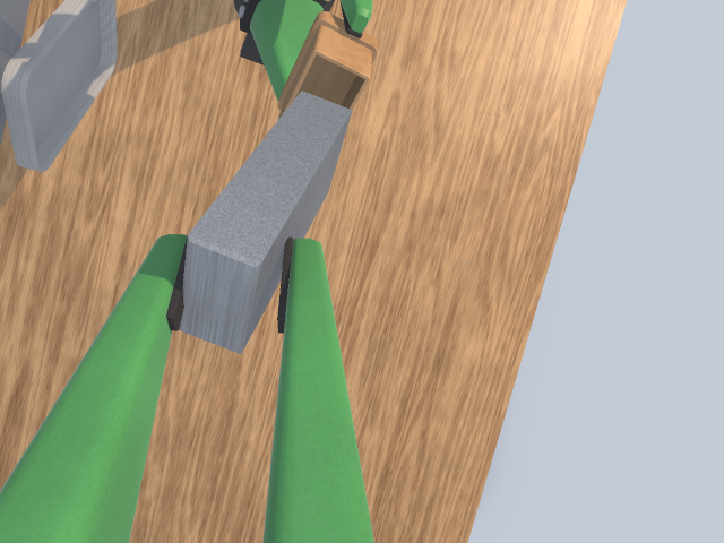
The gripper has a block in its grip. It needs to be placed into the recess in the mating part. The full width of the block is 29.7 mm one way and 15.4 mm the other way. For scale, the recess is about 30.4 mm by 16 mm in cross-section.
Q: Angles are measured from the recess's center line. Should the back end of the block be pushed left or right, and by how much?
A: Right, 12°
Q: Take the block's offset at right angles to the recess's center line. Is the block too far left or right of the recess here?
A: right
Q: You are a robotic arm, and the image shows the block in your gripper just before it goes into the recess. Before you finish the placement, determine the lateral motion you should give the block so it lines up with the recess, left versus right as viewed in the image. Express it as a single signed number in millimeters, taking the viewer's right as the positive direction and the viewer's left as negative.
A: -1 mm
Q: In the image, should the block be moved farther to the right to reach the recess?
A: No
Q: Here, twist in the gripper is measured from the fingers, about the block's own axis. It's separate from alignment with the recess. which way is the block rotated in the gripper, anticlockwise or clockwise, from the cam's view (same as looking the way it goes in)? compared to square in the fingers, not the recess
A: clockwise
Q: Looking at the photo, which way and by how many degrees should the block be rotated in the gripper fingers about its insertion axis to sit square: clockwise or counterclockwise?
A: counterclockwise, 13°
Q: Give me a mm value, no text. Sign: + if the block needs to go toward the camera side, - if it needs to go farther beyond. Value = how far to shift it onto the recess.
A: 4
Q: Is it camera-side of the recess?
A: No.
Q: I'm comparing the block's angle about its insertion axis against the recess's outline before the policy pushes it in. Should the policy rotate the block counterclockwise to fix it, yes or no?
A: No.
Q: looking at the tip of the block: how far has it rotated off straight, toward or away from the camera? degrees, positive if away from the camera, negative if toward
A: +2°
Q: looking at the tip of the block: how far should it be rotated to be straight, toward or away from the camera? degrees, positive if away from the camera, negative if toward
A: -2°
